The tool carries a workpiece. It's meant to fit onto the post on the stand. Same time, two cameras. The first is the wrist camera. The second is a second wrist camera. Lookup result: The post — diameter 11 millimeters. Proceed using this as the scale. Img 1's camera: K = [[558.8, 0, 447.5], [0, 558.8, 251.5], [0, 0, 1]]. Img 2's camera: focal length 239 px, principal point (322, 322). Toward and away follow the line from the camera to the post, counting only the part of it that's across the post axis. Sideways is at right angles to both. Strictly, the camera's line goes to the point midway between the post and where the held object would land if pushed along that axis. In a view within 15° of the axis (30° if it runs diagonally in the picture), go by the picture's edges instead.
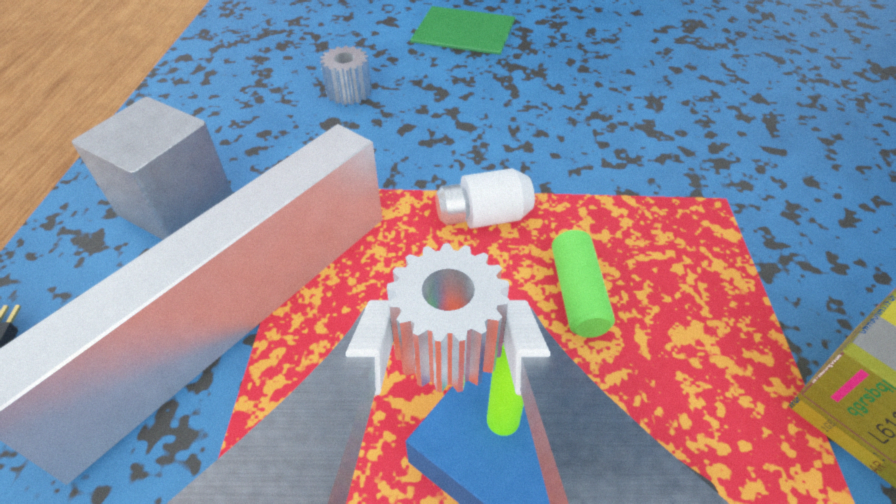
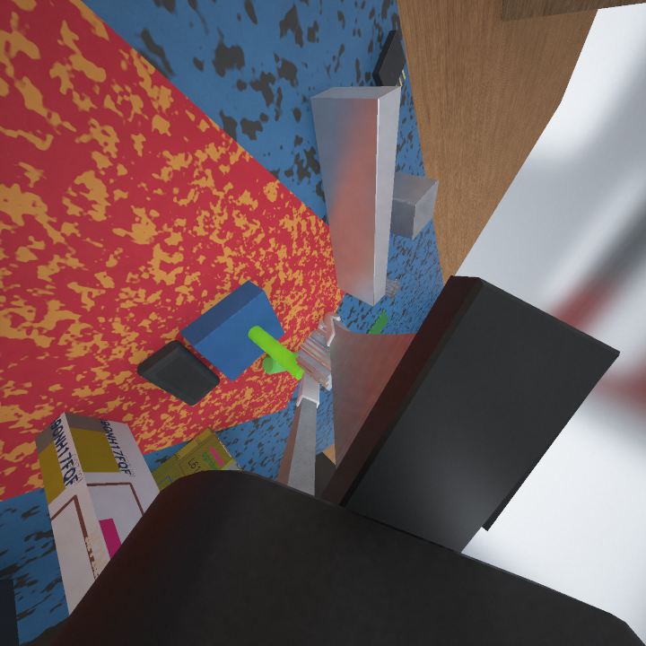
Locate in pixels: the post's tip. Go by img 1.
(517, 336)
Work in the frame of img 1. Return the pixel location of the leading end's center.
(448, 343)
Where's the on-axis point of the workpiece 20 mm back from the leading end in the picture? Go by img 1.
(448, 298)
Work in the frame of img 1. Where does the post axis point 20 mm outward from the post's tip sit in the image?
(525, 291)
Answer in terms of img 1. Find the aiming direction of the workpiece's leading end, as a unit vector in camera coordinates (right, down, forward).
[0.00, 0.66, 0.75]
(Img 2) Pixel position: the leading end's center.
(313, 347)
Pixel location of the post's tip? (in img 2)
(302, 372)
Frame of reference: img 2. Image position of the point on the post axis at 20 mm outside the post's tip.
(325, 391)
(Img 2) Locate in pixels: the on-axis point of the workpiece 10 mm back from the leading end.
(325, 356)
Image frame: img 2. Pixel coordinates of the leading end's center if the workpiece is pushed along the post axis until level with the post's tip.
(312, 347)
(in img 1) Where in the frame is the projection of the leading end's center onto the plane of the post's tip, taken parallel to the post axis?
(448, 343)
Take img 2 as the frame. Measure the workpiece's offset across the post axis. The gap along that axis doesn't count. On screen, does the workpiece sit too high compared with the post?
Yes
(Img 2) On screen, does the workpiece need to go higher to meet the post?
No
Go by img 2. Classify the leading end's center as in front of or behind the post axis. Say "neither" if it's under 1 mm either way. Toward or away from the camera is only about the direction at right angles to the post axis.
in front
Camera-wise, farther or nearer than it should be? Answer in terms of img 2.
Nearer
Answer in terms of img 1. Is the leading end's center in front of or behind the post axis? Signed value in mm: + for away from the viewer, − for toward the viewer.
-4.3
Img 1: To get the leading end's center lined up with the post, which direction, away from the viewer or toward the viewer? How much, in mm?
away, 4.3 mm
